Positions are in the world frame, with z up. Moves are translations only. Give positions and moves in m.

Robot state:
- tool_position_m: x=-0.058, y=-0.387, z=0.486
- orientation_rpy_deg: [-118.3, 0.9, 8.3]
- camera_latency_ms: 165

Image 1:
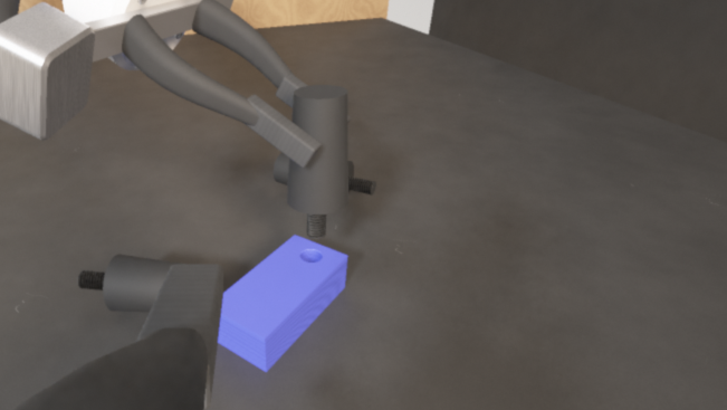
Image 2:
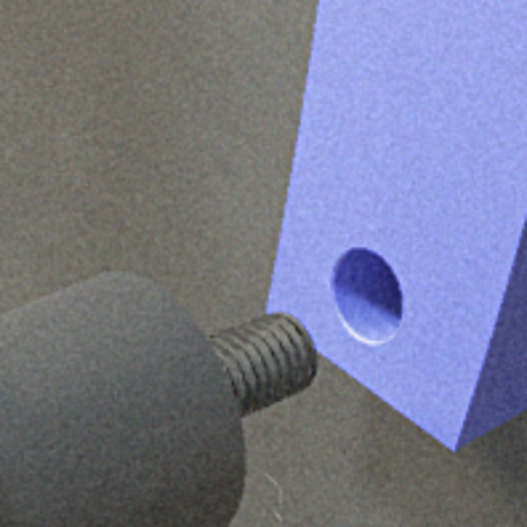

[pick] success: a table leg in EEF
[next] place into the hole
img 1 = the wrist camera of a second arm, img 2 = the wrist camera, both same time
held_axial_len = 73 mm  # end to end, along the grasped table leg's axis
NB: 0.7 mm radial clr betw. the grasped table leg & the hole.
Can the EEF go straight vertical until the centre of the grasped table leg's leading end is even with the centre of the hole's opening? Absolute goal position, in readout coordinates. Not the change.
x=-0.058, y=-0.387, z=0.474

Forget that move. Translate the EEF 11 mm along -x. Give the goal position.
x=-0.069, y=-0.387, z=0.486
